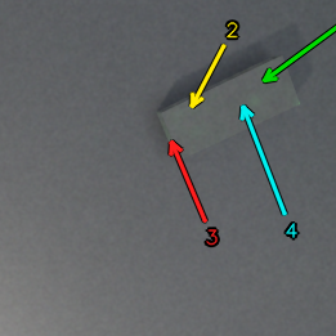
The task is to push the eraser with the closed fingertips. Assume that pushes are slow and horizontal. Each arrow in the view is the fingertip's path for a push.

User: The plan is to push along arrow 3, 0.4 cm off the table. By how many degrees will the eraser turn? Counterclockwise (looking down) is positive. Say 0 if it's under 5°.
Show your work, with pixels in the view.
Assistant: The push goes from [205, 220] to [171, 142].
In the view, it goes mostly up.
The center of mass is at [226, 108].
The push's line passes left of the center of mass.
Pushing up, left of the center of mass, turns it clockwise.
Answer: -18
